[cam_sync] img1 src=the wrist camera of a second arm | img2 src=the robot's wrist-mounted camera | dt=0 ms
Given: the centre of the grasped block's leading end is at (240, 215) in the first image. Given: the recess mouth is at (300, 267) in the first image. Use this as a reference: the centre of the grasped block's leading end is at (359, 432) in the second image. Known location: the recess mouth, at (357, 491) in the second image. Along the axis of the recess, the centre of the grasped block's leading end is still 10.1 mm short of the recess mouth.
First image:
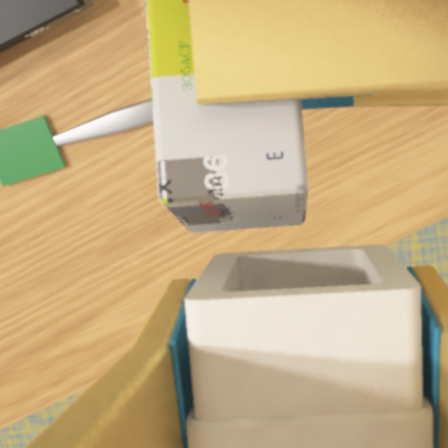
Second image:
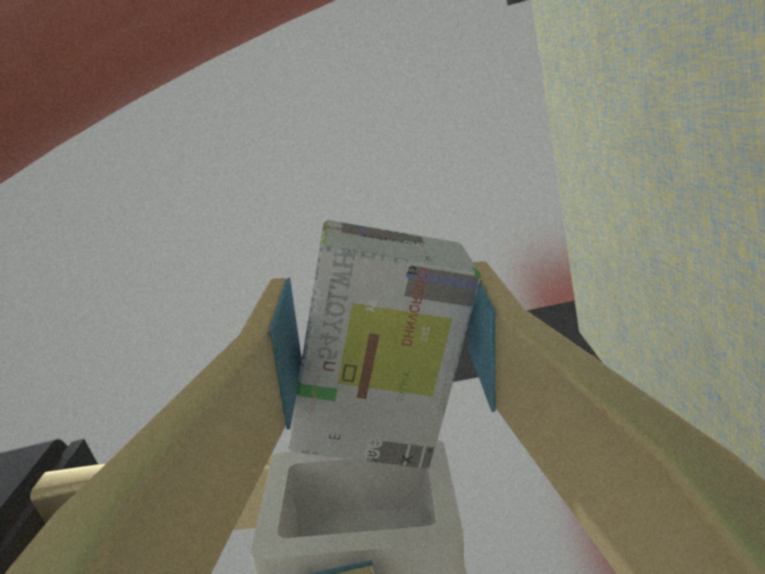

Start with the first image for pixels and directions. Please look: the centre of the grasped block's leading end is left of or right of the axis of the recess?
Left

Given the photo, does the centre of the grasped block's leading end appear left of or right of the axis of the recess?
Left

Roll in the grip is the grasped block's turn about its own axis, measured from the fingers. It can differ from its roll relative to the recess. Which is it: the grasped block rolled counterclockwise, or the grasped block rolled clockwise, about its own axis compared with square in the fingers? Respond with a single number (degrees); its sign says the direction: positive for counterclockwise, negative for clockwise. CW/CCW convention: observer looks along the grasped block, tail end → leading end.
1

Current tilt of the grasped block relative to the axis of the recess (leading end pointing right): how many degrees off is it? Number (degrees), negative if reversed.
1

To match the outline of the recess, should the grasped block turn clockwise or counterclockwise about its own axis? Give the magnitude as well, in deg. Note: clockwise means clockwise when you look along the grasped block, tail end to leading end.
Clockwise, 1 deg

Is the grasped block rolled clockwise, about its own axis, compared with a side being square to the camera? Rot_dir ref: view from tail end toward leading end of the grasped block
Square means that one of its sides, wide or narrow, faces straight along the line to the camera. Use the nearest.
Yes

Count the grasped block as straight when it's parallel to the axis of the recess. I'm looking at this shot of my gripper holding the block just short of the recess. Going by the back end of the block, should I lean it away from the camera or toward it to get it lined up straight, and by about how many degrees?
Toward the camera, 15°

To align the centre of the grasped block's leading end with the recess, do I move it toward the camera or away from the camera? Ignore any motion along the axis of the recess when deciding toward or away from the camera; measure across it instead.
Toward

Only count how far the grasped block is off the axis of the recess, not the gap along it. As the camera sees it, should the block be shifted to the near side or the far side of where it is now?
the near side

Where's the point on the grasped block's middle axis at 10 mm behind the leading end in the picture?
(237, 162)

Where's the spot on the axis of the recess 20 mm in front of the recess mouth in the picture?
(295, 158)

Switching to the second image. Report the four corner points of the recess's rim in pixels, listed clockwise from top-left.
(289, 463), (426, 452), (438, 525), (276, 539)

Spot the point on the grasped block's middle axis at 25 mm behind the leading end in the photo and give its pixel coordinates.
(376, 347)

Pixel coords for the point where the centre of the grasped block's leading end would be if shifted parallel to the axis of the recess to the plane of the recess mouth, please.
(362, 463)

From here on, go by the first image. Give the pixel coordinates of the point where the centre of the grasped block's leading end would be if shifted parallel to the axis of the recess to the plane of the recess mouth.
(244, 269)

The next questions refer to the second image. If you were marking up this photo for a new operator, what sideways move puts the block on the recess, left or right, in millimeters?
Left, 2.1 mm
